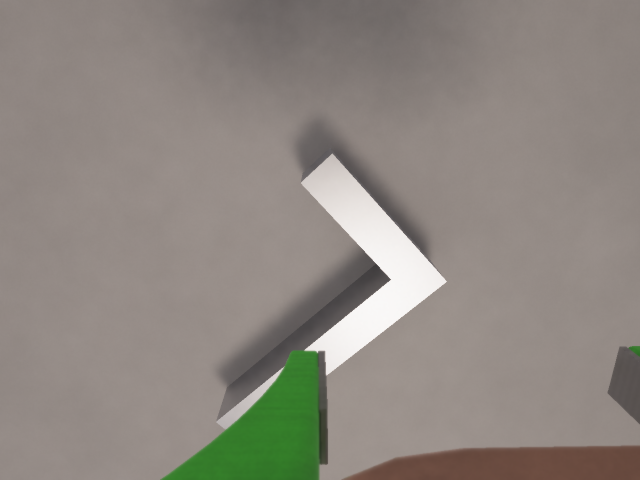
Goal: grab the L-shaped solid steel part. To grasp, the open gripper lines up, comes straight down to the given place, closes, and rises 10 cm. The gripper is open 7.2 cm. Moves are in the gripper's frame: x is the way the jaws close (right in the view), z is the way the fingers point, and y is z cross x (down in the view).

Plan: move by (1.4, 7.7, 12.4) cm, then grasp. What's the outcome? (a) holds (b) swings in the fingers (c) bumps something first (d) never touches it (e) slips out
c

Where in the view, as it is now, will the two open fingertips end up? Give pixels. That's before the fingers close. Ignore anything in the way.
(344, 353) and (463, 351)

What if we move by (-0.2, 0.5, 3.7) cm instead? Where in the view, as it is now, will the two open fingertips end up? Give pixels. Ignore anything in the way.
(316, 317) and (526, 315)

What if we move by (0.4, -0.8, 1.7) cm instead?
(339, 311) and (591, 308)

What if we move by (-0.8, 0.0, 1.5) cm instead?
(297, 340) and (548, 337)
